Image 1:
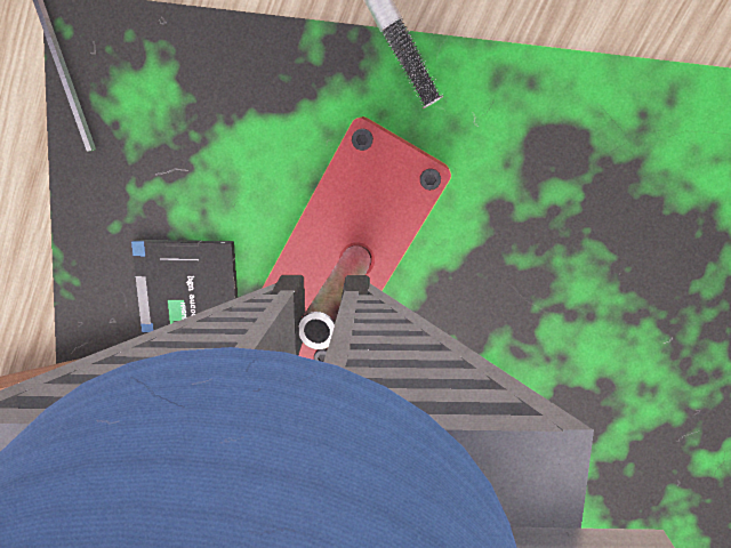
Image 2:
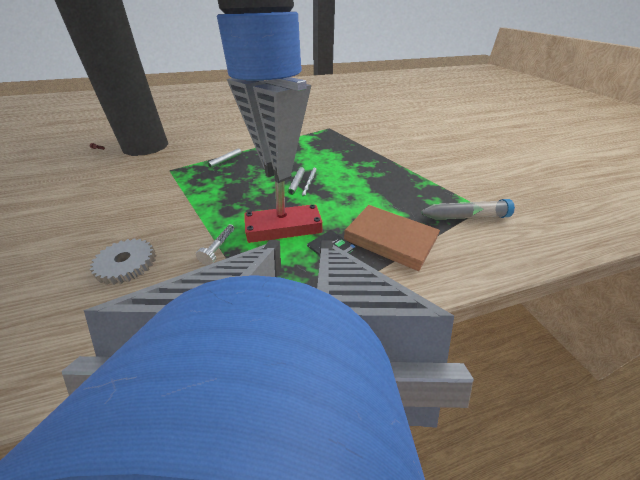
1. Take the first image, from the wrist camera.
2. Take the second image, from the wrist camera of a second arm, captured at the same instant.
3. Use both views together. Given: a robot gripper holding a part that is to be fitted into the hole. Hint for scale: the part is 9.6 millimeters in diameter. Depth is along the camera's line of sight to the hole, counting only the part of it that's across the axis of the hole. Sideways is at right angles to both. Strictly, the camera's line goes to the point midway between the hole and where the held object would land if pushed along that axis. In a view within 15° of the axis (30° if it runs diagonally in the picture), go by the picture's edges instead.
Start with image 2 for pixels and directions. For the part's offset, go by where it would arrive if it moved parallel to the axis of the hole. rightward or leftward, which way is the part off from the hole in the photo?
leftward
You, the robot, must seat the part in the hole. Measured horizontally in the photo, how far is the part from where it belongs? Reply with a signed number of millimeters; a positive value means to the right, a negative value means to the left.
-0.7 mm
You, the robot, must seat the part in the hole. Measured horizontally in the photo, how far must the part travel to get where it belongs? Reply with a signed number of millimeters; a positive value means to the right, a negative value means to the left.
+0.7 mm
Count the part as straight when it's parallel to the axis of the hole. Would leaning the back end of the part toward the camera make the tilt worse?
Yes
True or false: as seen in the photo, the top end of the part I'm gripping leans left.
False
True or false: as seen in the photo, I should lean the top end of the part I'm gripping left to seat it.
True
